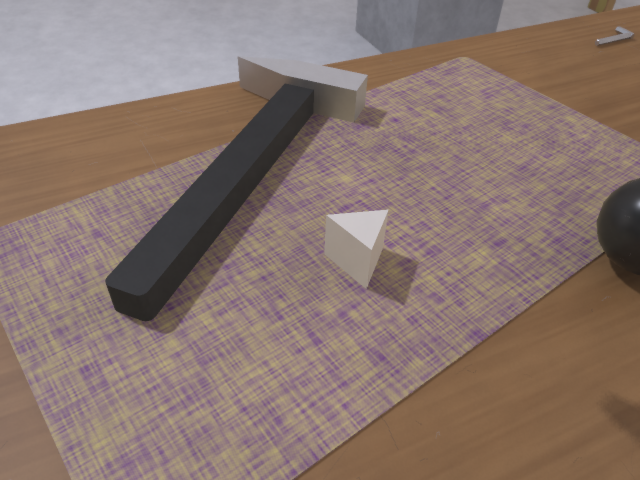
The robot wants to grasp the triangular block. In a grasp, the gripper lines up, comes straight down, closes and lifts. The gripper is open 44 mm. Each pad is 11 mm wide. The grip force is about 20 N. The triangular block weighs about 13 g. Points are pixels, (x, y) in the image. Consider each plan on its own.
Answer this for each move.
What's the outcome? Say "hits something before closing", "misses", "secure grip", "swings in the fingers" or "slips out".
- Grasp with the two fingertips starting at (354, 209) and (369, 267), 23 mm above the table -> secure grip
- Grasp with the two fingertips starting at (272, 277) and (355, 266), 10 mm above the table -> hits something before closing
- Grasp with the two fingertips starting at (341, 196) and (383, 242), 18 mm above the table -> hits something before closing
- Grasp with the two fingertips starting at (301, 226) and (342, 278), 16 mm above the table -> misses
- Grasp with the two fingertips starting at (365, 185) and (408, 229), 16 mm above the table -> misses
